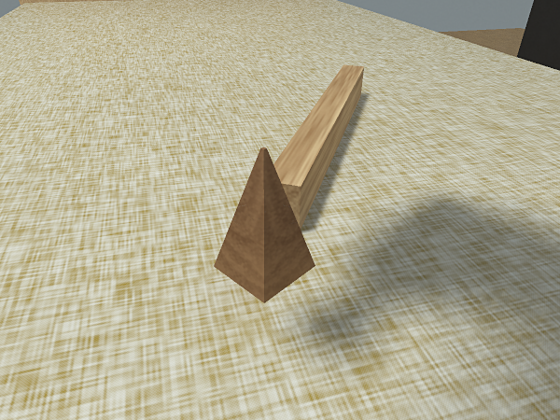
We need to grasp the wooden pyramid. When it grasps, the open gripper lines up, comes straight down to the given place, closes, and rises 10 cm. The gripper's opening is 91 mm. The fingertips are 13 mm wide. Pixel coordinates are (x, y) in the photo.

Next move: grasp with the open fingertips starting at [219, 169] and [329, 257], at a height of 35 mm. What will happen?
It's held firmly, and lifts cleanly.
